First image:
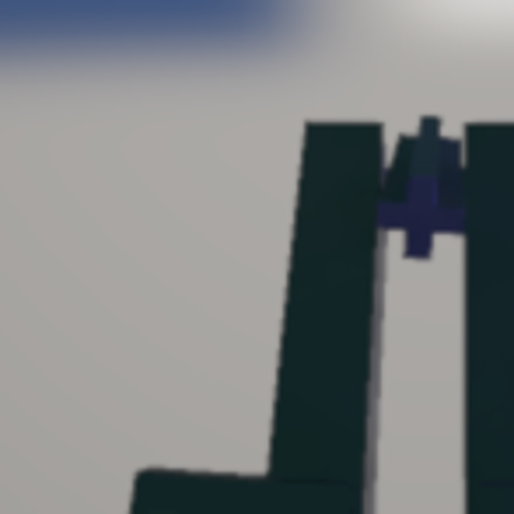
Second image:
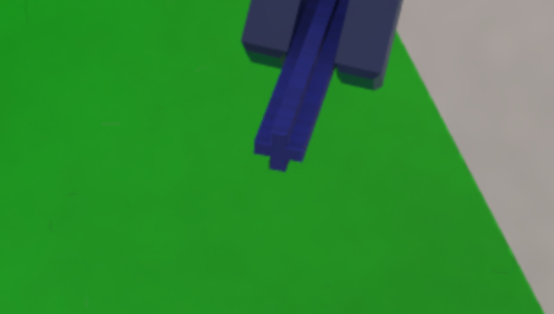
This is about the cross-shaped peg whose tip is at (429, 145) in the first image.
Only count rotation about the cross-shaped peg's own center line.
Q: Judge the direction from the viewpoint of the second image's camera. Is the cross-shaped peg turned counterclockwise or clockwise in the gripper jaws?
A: counterclockwise
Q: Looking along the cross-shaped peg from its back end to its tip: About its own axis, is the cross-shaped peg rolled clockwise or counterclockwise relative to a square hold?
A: clockwise
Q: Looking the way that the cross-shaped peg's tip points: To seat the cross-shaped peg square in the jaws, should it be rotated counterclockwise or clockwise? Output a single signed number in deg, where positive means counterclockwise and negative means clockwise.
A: +4.4
